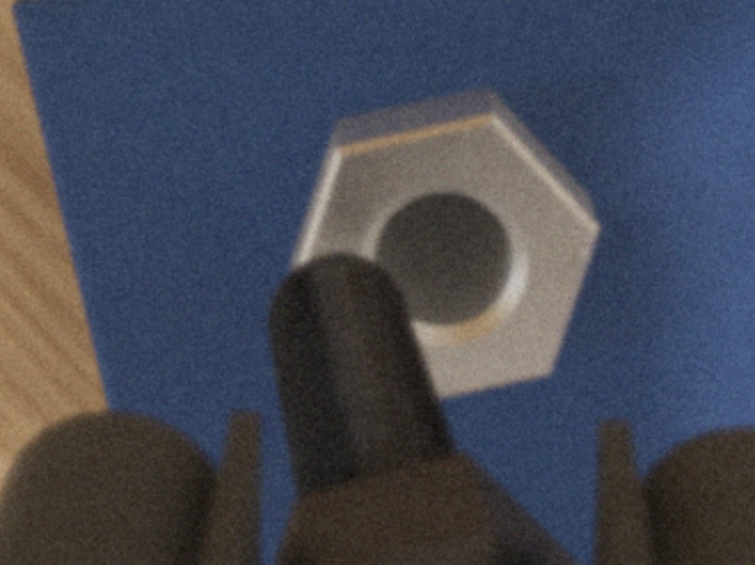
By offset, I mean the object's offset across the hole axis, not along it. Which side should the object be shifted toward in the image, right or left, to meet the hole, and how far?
Right, 6 mm

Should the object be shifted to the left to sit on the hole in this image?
No

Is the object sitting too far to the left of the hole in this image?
Yes

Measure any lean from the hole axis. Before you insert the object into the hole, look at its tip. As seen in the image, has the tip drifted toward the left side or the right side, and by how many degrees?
The left side, 7.2 degrees

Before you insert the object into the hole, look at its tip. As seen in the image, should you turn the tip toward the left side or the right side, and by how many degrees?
The right side, 7.2 degrees
